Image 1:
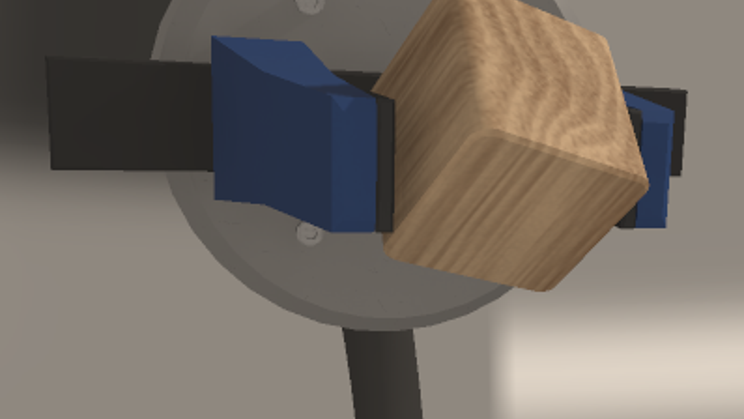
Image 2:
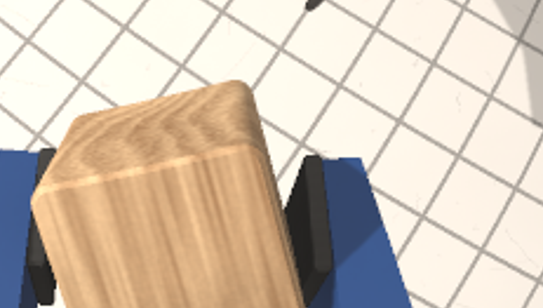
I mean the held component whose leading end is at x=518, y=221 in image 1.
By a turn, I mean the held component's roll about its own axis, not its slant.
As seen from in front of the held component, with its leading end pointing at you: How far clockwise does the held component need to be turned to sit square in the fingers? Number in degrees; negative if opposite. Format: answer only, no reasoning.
-17
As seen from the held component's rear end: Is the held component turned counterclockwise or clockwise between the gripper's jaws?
Counterclockwise
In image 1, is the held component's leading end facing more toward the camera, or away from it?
Toward
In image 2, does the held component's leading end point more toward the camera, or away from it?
Away
